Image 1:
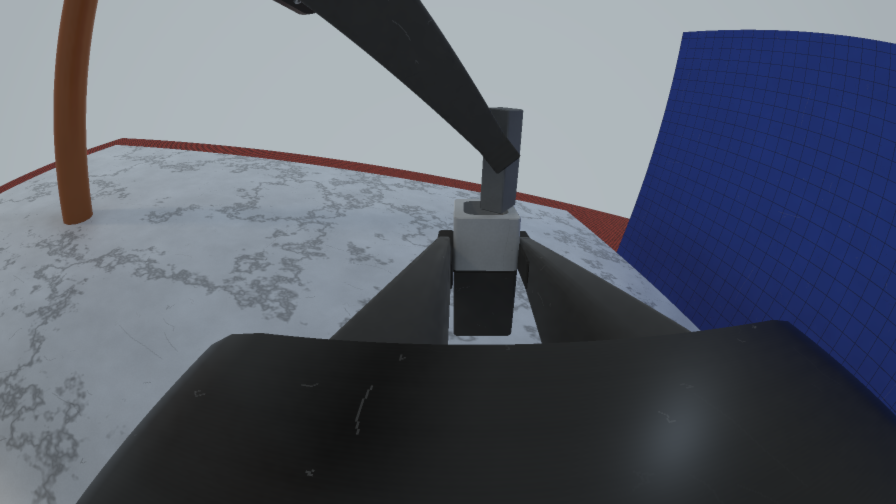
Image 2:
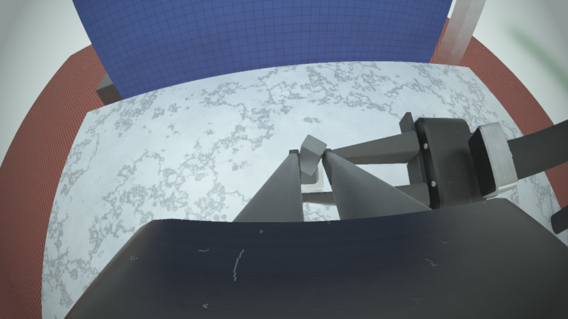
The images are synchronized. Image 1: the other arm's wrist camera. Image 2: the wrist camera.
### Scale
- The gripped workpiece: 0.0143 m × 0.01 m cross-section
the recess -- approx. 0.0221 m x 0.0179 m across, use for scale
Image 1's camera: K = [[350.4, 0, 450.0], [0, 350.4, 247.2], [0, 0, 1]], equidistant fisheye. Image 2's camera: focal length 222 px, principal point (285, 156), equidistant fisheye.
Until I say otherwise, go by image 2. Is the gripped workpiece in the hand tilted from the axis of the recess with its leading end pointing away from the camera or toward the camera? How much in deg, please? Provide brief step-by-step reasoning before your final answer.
Leading end at (306, 166)
30 mm back along its center line: (312, 151)
If it were straight, that would be at (308, 152)
The difference has a component of 1.9 px away from the camera
At about 1.39 px/mm, that's 1.9 / 1.39 = 1.4 mm
Its rear end leans asin(1.4 / 30) = 3° that way, so its leading end points toward the camera
Final answer: Toward, 3°
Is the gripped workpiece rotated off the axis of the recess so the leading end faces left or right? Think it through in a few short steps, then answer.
Leading end at (306, 166)
30 mm back along its center line: (312, 151)
If it were straight, that would be at (308, 152)
The difference has a component of 3.4 px right
At about 1.5 px/mm, that's 3.4 / 1.5 = 2.3 mm
Its rear end leans asin(2.3 / 30) = 4° that way, so its leading end points left
Final answer: Left
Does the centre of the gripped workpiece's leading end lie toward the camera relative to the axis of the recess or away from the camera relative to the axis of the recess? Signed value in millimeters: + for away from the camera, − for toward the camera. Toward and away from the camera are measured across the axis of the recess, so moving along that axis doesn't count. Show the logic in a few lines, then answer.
Image 2: leading end at (306, 166), recess at (304, 173)
Image 1: leading end at (497, 207), recess at (485, 207)
Let g be the gap along the axis, d the offset away from image 2's camera, and s the offset to the right in image 2
s ≈ 1.2 mm
In image 2 it looks 5.3 mm out along the axis: 0.29 g + 0.96 d - 0.01 s = 5.3
In image 1 it looks 0.4 mm out along the axis: 0.97 g - 0.02 d - 0.26 s = 0.4
Solving: g = 0.8 mm, d = 5.3 mm
Final answer: 5.3
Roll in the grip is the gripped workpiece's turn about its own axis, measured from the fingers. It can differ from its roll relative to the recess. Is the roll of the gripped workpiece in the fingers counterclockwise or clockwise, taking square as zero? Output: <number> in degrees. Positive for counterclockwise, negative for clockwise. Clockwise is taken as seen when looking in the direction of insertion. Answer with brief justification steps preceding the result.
Across its leading end, its midline runs from (299, 162) to (314, 171)
Square in the fingers, that would run from (298, 166) to (315, 166)
So it's rolled about 32° clockwise
Final answer: -32
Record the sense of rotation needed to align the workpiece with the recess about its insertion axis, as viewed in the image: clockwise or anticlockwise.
anticlockwise
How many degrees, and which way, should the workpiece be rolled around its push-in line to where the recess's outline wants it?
32° counterclockwise.
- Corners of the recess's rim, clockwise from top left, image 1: (463, 200), (503, 201), (510, 215), (463, 214)
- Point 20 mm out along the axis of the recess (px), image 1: (486, 159)
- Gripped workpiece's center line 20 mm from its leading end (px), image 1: (501, 159)
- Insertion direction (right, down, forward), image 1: [0.00, 0.93, 0.37]
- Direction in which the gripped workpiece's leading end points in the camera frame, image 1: [-0.03, 0.89, 0.45]
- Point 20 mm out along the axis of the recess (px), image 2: (305, 165)
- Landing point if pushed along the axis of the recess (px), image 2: (306, 167)
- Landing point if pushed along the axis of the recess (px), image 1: (497, 208)
